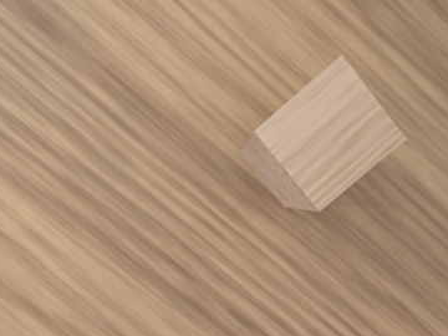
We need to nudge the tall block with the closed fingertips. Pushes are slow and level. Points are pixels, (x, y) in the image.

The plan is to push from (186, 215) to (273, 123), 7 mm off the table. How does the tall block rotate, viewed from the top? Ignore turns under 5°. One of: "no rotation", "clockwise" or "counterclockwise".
clockwise
